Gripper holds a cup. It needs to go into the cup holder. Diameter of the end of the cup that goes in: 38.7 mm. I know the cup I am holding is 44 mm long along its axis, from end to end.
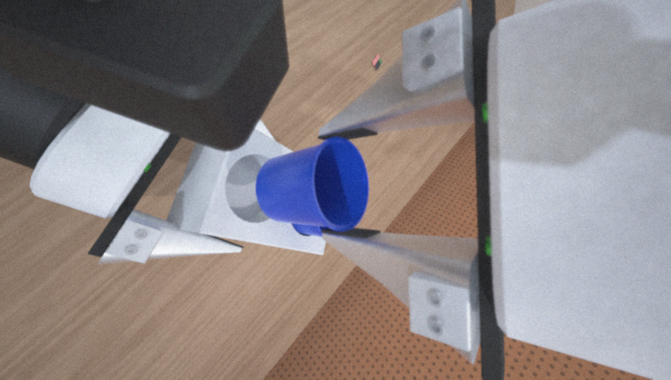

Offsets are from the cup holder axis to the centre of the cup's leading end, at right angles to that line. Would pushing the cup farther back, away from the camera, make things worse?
Yes

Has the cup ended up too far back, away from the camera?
Yes

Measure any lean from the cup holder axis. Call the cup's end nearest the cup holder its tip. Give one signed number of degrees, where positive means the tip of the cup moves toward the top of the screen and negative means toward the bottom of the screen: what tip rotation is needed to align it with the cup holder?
2.7

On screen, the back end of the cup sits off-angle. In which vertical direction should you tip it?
Down
